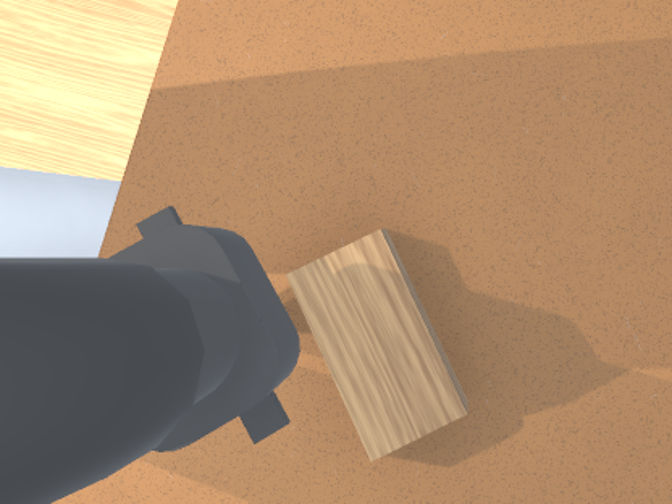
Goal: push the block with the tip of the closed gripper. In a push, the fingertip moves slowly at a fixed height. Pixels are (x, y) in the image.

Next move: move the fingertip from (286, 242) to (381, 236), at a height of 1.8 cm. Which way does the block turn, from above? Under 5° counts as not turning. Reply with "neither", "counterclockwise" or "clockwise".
clockwise
